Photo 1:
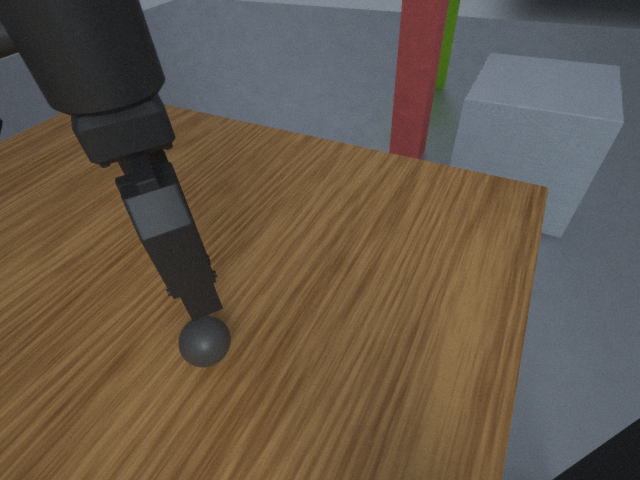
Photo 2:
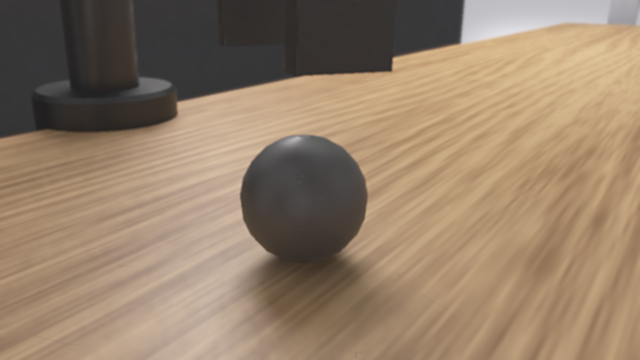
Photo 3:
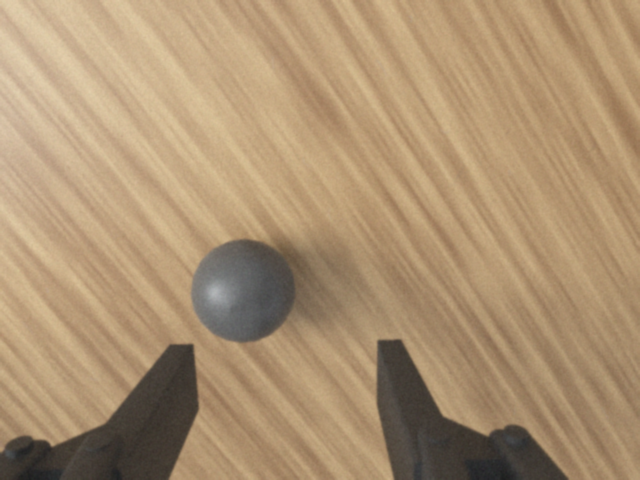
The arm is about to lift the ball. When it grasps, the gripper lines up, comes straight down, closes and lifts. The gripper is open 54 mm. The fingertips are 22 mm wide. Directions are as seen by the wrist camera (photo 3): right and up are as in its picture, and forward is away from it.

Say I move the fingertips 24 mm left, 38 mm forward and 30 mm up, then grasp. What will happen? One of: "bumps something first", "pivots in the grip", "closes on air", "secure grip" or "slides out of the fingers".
secure grip
